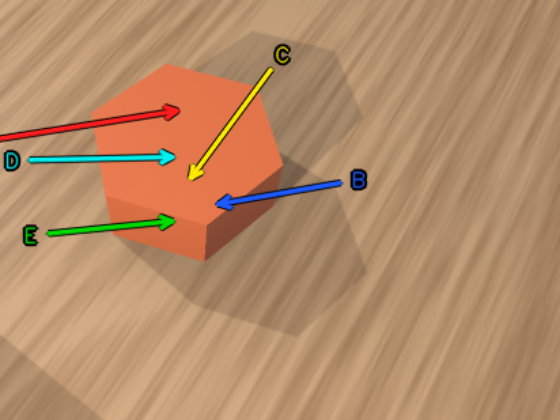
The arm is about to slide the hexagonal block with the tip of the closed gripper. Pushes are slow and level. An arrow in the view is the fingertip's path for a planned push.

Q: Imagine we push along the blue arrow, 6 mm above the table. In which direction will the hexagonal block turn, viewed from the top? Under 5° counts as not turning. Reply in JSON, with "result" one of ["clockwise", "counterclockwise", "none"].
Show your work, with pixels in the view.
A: The push goes from [339, 182] to [218, 204].
In the view, it goes mostly left.
The center of mass is at [184, 161]. Projected to the push's height, it's at [184, 171].
The push's line passes below the center of mass.
Pushing left, below the center of mass, turns it clockwise.
Answer: {"result": "clockwise"}
